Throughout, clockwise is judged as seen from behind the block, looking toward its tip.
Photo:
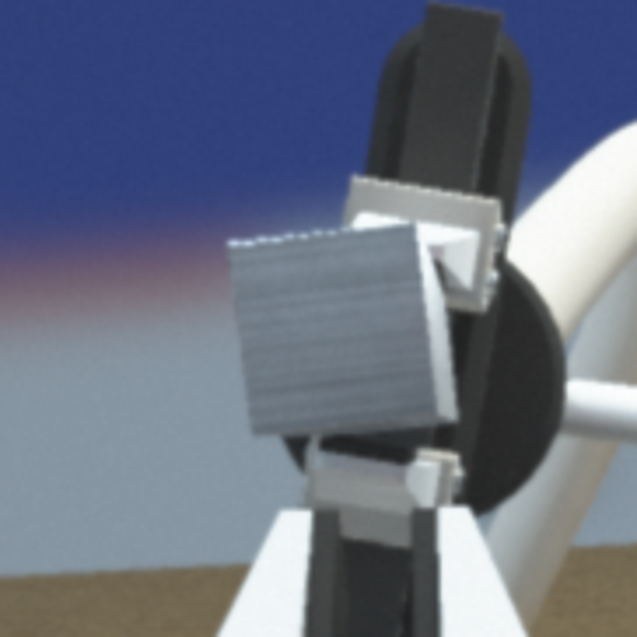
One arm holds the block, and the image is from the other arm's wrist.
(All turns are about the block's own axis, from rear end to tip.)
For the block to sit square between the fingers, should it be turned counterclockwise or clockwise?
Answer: Counterclockwise
